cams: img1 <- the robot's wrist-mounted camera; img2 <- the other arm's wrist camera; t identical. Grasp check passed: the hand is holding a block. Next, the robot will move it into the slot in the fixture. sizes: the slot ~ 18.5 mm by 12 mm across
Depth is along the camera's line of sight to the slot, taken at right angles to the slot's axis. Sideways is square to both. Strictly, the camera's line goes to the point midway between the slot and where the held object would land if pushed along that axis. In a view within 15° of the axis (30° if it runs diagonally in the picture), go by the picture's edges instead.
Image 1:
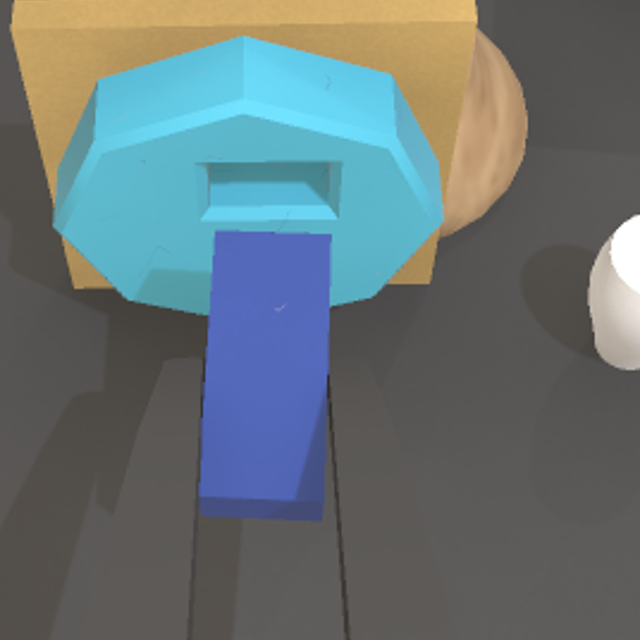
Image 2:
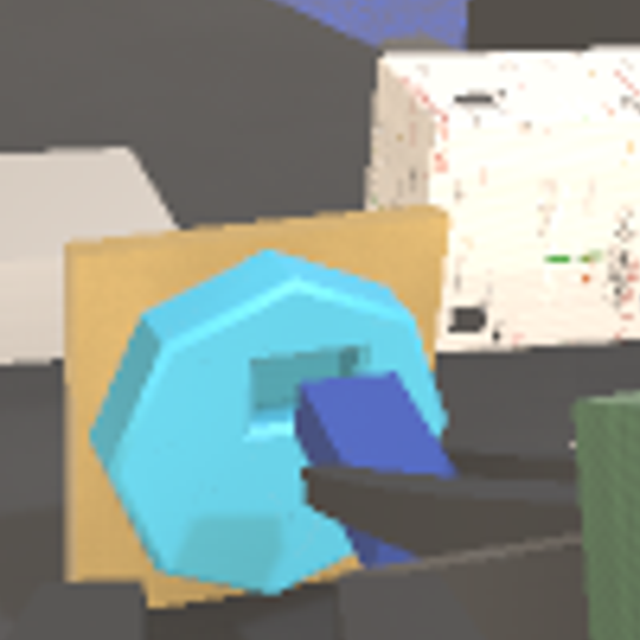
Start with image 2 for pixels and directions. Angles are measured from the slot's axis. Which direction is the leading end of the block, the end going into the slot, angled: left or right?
right
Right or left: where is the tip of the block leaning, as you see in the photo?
right
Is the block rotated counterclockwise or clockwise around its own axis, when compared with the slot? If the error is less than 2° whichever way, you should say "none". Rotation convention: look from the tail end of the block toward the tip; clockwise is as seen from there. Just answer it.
none
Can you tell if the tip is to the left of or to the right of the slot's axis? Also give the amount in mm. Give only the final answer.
right, 3.6 mm
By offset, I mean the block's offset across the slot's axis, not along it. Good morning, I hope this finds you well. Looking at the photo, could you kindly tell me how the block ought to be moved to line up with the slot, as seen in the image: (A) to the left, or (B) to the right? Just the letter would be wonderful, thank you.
A
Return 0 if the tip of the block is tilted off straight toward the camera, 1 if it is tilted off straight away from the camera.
0
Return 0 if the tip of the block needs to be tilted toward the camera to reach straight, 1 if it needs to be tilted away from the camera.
1
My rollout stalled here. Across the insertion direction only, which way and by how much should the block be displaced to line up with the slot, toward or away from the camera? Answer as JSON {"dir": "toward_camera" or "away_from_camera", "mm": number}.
{"dir": "away_from_camera", "mm": 3.8}
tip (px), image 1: (273, 247)
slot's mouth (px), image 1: (268, 191)
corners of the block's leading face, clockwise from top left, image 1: (214, 229), (331, 234), (329, 264), (217, 260)
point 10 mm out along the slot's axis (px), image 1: (269, 247)
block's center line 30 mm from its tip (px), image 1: (263, 447)
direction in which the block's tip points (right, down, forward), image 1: [0.06, -0.91, 0.41]
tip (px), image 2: (344, 401)
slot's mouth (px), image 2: (308, 392)
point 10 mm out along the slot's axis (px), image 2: (330, 420)
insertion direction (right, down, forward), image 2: [-0.35, -0.56, 0.75]
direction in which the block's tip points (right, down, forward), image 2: [-0.29, -0.67, 0.69]
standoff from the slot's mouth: 13.5 mm
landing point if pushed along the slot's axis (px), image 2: (313, 363)
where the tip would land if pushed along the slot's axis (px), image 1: (272, 171)
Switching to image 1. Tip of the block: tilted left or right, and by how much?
Right by 3°
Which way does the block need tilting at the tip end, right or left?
Left
